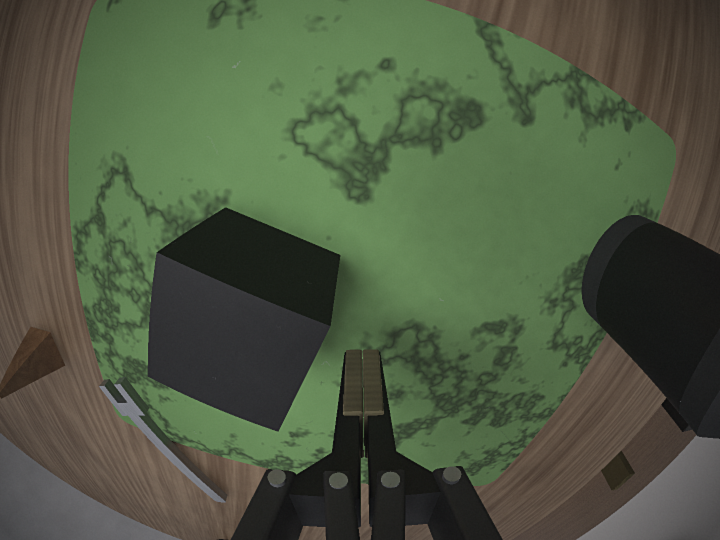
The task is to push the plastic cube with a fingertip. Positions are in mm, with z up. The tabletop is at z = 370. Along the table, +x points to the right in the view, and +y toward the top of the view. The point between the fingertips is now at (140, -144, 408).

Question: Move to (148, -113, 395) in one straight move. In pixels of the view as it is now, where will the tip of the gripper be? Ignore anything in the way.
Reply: (385, 289)

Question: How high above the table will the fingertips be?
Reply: 25 mm

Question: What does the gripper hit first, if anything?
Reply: Nothing

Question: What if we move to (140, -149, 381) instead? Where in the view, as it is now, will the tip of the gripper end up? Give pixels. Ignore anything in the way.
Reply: (362, 344)

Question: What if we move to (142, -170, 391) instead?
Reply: (367, 389)

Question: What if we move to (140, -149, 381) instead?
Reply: (362, 343)

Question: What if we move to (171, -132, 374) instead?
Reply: (428, 305)

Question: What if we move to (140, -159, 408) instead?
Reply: (362, 400)

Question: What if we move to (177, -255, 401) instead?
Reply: (419, 485)

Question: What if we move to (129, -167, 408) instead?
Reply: (338, 412)
